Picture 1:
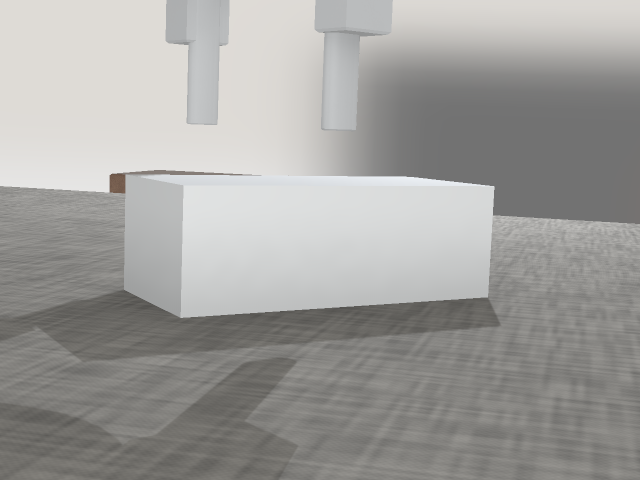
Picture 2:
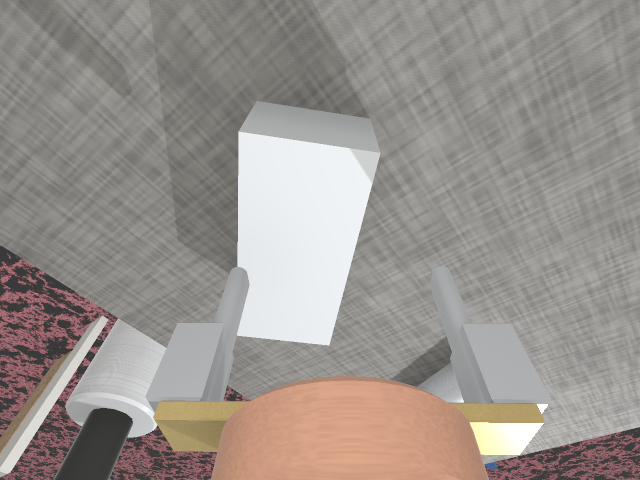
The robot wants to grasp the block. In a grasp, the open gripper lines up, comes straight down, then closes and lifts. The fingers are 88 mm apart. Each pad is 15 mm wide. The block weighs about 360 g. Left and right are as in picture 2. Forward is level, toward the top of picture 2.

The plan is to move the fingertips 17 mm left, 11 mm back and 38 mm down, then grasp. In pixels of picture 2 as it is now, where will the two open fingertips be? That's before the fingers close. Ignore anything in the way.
[234, 247] and [382, 247]

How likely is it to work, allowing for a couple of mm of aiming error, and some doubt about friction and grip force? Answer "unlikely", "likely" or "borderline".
likely

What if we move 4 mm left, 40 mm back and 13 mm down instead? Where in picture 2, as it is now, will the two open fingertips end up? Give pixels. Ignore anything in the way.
[254, 313] and [405, 313]

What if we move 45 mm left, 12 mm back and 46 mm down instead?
[192, 239] and [335, 238]

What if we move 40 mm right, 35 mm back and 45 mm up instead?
[330, 406] and [532, 408]

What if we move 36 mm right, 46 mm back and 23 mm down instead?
[323, 308] and [467, 308]

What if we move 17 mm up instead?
[241, 303] and [439, 302]

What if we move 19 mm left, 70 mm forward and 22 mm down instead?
[193, 118] and [404, 115]

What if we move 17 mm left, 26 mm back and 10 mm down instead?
[227, 299] and [386, 299]

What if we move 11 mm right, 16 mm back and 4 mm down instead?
[273, 295] and [443, 294]
